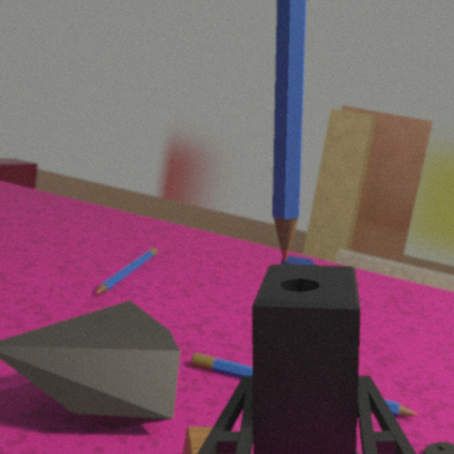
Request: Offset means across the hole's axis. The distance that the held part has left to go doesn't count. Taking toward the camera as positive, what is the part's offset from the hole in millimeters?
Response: -3.3 mm
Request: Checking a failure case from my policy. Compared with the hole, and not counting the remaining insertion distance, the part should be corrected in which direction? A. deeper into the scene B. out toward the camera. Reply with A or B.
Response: B
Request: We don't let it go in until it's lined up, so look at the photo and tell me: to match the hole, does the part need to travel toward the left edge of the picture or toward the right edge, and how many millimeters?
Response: Toward the right edge, 4.0 mm
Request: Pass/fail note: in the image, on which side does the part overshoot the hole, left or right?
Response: Left
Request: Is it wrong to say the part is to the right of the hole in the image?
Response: Yes
